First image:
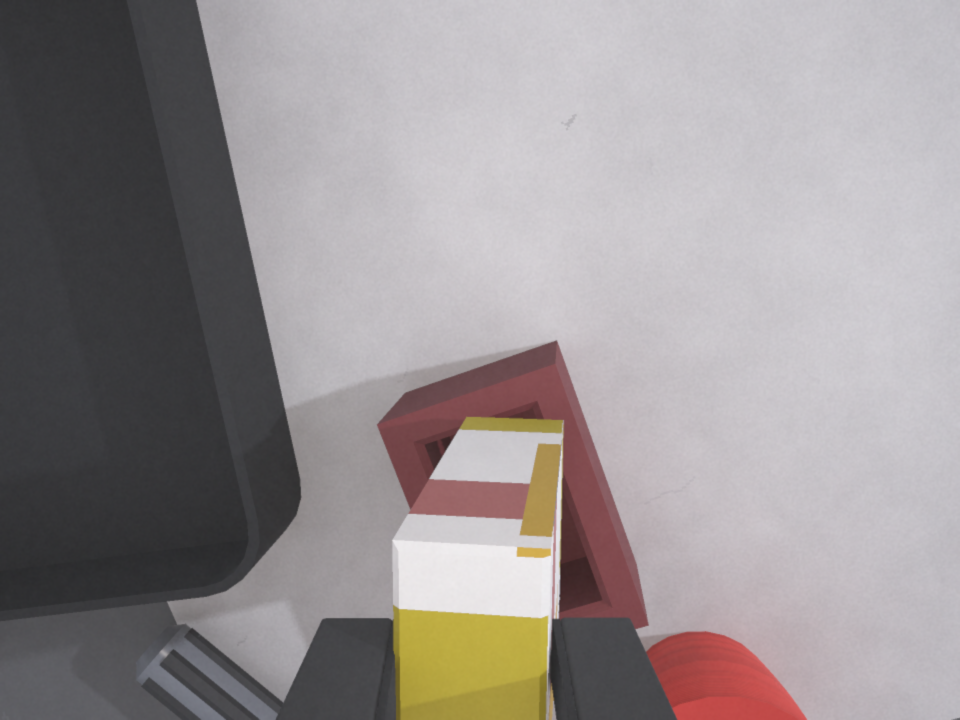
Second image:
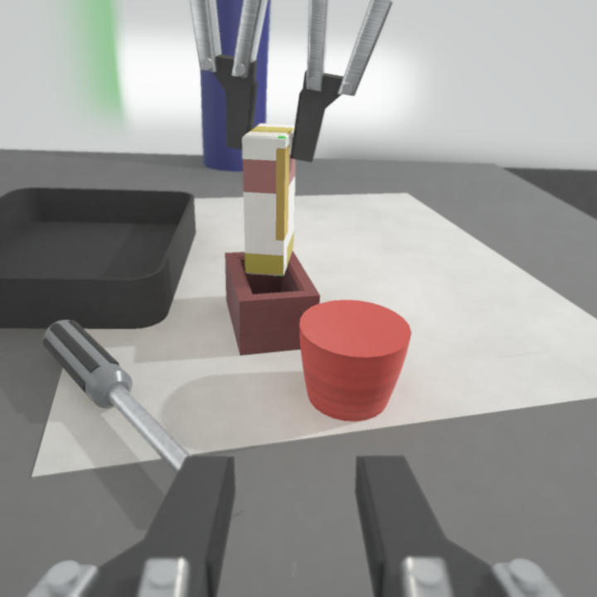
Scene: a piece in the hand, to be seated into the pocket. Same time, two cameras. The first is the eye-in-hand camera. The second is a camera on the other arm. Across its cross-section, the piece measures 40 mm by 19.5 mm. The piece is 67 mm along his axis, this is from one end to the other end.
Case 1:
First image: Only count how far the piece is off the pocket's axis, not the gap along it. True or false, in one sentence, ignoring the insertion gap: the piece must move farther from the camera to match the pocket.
True, it must move farther from the camera.
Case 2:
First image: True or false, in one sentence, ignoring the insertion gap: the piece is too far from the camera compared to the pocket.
False, it is not too far from the camera.
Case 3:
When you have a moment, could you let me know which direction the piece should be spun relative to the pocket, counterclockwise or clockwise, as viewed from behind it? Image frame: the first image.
Counterclockwise
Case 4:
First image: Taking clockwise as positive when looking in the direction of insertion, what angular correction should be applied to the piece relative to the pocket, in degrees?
-21°
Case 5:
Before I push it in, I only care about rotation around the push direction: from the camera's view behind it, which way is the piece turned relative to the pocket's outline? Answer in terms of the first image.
Clockwise
